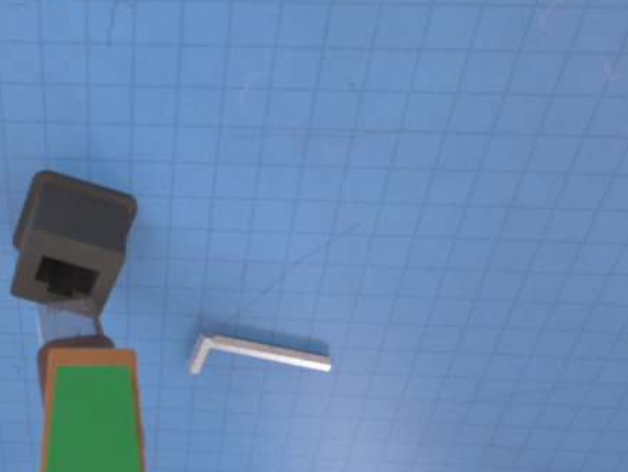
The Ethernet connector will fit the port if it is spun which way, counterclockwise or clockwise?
clockwise

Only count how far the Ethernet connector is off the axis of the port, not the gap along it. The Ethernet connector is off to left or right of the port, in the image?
Right

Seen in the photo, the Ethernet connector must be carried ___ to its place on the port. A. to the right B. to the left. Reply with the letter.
B

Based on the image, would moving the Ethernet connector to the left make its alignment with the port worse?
No

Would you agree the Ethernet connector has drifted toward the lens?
No

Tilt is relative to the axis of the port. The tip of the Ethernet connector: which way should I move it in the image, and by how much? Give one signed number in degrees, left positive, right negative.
-13°

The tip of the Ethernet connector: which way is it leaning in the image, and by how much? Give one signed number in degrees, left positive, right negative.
13°

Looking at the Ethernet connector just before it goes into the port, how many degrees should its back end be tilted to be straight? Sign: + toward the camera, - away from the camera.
-12°

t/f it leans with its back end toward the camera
true

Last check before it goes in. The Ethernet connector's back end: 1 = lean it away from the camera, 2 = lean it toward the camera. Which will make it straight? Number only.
1
